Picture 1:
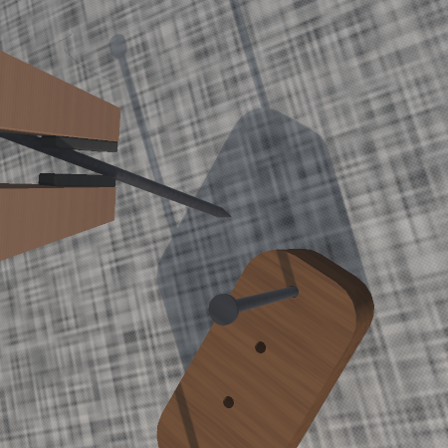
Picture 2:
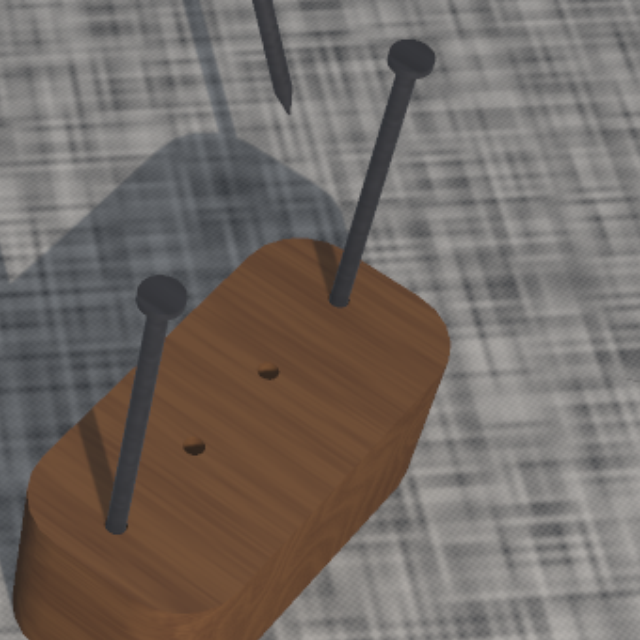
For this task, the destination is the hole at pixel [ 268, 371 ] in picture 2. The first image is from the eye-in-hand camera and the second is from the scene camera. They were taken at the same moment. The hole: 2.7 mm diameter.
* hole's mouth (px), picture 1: [260, 347]
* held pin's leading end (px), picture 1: [230, 216]
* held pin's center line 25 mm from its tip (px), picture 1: [142, 183]
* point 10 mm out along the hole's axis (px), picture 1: [245, 354]
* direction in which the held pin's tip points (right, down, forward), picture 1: [0.71, 0.32, 0.62]
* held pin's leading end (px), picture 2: [289, 114]
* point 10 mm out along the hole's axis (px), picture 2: [282, 319]
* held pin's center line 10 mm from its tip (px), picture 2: [272, 44]
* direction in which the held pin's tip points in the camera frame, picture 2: [0.30, 0.74, 0.60]
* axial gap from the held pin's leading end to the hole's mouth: 14 mm
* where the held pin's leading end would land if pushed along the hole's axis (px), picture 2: [270, 190]
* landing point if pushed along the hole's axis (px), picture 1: [252, 218]

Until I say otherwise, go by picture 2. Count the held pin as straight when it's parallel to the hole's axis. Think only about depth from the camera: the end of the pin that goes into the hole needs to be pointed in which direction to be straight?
Away from the camera

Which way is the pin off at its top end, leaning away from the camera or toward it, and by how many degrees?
Away from the camera, 11°

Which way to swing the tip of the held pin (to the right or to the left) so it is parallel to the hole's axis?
left

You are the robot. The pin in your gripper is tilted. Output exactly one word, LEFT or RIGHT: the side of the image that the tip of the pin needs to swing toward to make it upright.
LEFT

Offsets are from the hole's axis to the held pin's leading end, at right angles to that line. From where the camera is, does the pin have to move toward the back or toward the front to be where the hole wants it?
front

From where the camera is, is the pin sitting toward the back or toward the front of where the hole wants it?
back

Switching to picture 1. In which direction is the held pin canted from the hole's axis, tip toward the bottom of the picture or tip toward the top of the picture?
down

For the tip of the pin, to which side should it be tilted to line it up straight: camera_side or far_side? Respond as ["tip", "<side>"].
["tip", "far_side"]
